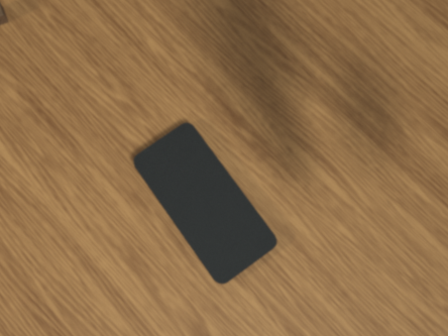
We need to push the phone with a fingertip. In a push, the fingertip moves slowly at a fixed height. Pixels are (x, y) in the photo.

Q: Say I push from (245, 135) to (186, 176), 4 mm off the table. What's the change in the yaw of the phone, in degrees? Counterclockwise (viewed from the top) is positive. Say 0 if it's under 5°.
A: 29
